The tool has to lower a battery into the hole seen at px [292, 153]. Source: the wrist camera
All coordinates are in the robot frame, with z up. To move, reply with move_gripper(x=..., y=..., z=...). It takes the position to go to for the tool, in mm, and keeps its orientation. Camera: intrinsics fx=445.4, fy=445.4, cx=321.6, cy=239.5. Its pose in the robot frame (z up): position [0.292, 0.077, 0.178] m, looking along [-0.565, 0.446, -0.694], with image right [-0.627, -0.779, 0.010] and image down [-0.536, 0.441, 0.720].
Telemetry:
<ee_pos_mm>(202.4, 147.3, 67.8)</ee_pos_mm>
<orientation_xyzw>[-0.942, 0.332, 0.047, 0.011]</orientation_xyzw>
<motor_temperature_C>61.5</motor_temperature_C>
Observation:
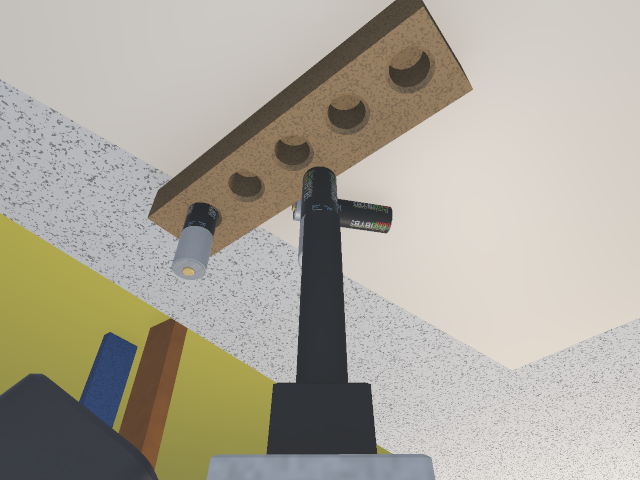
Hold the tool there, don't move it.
move_gripper(x=202.4, y=147.3, z=67.8)
